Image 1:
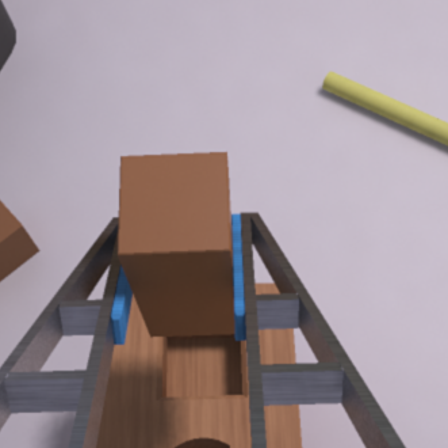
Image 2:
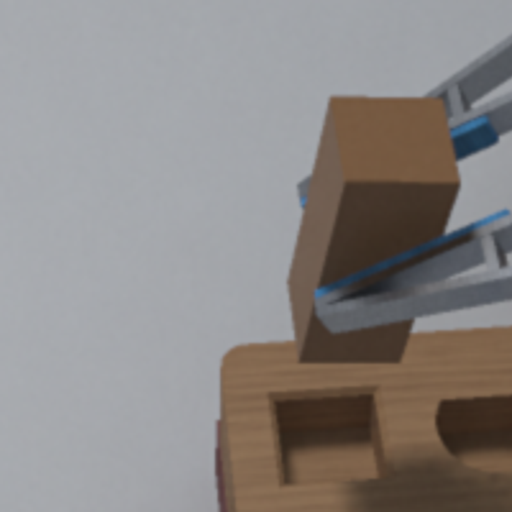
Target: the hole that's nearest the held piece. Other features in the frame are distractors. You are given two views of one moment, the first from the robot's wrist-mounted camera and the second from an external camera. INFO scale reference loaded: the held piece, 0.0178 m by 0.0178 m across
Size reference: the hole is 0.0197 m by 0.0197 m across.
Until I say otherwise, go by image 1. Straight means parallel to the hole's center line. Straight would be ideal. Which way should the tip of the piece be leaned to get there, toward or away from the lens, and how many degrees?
Toward the lens, 6.2°

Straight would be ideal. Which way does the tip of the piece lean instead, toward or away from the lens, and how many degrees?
Away from the lens, 6.2°
